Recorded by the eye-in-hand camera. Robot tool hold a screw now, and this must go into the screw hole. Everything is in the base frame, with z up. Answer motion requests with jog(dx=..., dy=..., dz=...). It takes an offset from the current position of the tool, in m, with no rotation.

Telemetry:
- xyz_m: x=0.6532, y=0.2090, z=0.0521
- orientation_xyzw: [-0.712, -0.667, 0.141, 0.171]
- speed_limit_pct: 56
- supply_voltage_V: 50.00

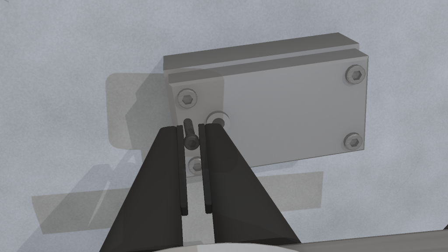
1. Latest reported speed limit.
56%
